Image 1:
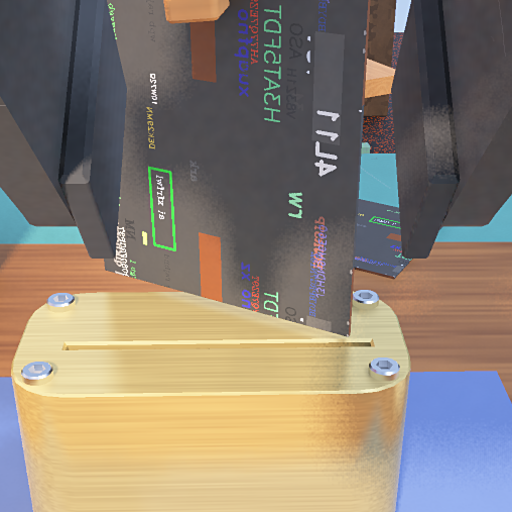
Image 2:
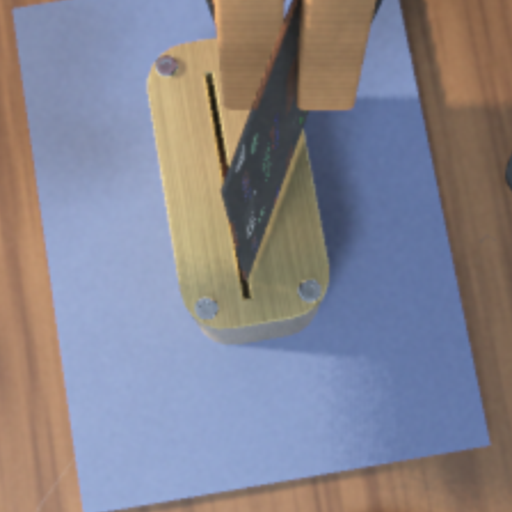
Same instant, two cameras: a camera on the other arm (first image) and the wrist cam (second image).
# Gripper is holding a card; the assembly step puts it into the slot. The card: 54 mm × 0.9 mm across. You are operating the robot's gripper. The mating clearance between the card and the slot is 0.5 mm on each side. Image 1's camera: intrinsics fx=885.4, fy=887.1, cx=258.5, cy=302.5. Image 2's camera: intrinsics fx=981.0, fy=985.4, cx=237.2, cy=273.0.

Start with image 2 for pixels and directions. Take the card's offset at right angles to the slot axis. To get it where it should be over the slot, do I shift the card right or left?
left
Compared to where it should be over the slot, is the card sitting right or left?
right
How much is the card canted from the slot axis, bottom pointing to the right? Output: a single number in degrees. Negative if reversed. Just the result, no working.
+1
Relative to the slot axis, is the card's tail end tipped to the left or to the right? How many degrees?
Left, 1°
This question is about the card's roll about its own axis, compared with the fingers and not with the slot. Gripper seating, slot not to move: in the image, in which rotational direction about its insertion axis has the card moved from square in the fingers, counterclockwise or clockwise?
Clockwise
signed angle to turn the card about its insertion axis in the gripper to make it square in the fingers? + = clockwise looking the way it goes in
-20°
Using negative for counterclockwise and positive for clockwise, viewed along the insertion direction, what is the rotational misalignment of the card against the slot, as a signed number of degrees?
+30°
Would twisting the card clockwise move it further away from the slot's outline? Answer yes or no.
Yes
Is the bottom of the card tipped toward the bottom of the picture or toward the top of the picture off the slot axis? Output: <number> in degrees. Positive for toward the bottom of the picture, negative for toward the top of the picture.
0
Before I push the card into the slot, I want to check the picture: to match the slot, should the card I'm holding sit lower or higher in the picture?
lower
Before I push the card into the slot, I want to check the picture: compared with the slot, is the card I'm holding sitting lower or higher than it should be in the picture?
higher
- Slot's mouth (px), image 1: (219, 344)
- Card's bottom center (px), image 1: (220, 301)
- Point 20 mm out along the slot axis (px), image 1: (217, 244)
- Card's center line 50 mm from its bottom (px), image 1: (212, 38)
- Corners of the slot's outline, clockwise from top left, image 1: (69, 343), (367, 339), (368, 345), (67, 348)
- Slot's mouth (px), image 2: (227, 183)
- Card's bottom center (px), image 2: (284, 172)
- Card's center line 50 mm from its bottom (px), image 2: (285, 102)
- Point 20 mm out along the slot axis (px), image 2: (223, 161)
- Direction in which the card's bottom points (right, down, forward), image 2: [0.05, 0.16, 0.99]
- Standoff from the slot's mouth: 1.1 mm
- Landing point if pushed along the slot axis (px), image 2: (284, 173)
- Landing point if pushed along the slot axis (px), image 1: (220, 306)
